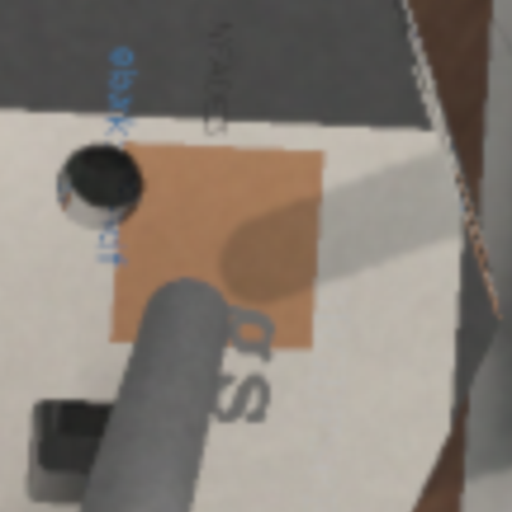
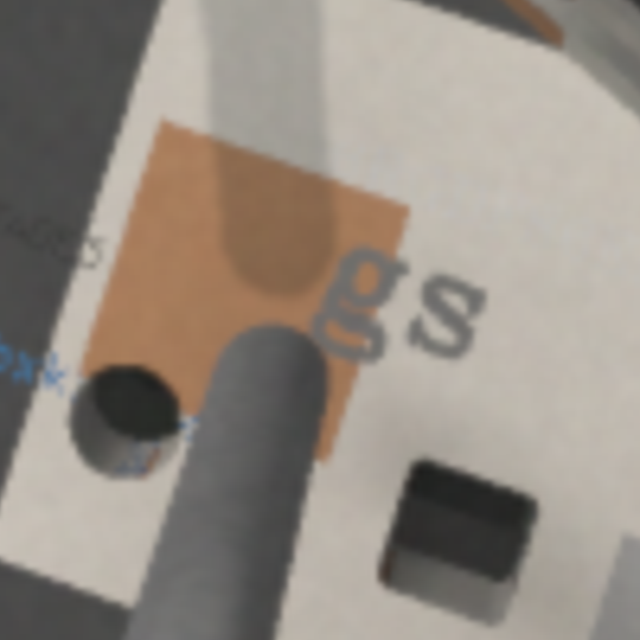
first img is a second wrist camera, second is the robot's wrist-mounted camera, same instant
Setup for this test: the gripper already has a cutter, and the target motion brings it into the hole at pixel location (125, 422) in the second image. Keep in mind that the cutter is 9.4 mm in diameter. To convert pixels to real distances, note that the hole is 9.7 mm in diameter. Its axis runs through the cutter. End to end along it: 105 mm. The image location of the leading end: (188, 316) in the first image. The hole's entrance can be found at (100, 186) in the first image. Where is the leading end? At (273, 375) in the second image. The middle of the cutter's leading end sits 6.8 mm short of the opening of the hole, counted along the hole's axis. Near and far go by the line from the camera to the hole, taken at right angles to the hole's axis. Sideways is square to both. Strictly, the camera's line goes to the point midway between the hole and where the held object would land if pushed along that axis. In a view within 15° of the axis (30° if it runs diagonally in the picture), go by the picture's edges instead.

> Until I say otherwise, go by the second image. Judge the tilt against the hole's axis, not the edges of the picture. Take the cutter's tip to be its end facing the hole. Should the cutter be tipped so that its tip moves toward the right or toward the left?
Its tip should move toward the right.
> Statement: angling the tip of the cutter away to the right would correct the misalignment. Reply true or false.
true
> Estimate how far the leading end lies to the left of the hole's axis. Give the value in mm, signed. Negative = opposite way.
-8.9
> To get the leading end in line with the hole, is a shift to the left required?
Yes
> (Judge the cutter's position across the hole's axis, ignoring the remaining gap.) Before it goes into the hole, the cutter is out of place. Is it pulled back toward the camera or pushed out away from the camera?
Pulled back
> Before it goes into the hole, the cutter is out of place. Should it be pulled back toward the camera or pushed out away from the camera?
Pushed out
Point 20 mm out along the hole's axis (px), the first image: (66, 259)
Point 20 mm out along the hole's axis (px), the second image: (47, 558)
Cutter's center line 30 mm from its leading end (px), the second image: (207, 617)
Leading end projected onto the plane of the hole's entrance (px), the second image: (291, 336)
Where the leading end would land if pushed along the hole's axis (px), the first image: (194, 289)
